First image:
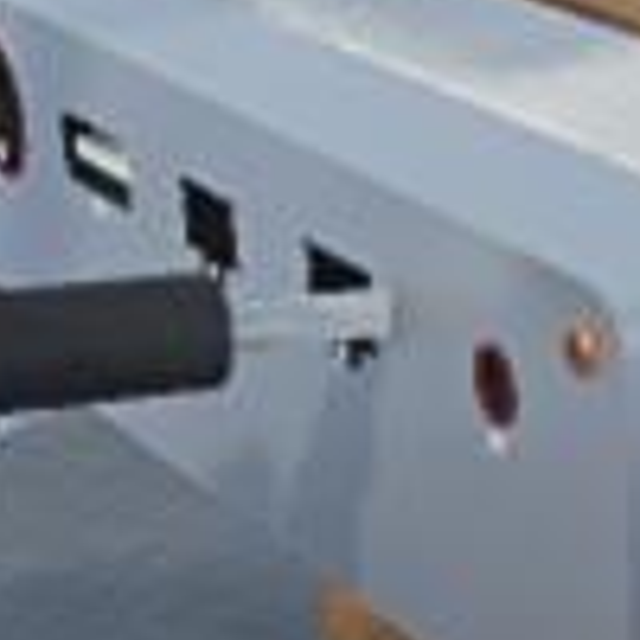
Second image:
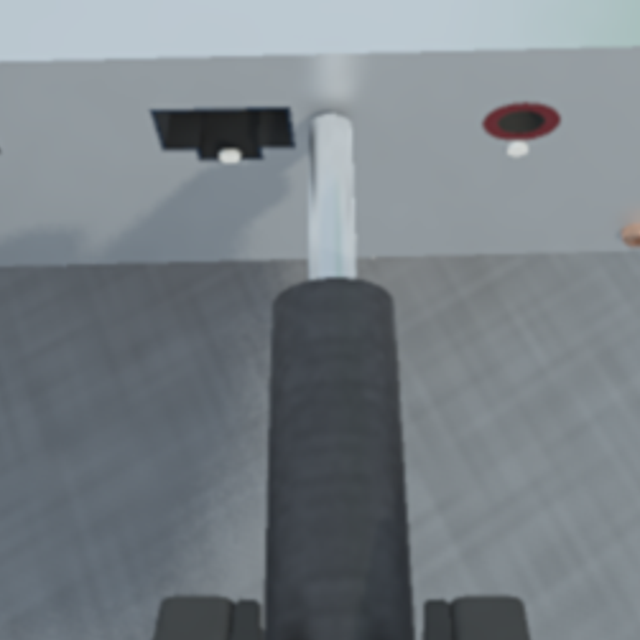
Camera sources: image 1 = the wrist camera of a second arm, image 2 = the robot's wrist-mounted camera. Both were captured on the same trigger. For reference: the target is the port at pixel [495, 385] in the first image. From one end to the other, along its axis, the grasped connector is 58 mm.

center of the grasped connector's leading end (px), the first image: (388, 311)
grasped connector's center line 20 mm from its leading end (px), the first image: (187, 332)
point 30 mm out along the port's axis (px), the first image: (174, 462)
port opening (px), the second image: (521, 122)
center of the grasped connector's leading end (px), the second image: (329, 121)
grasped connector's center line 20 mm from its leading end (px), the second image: (333, 332)
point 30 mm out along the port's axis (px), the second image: (566, 477)
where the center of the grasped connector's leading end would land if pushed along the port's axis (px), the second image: (329, 118)
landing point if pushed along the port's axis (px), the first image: (391, 310)

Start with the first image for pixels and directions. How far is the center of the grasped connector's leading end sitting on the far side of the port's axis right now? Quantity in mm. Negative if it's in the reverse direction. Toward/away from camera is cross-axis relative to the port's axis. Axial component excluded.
16.4

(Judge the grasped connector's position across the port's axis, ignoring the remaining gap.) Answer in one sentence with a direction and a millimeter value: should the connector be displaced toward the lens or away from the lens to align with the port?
It should be displaced 16.4 mm toward the lens.

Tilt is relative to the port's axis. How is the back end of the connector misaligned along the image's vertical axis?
Tilted up

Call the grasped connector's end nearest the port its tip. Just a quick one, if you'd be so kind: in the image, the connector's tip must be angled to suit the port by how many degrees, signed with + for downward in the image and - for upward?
-5°

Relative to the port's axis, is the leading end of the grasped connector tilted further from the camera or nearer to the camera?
further

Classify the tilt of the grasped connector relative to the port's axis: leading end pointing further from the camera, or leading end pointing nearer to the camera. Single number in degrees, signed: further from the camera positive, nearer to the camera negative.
4

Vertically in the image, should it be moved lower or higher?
Lower
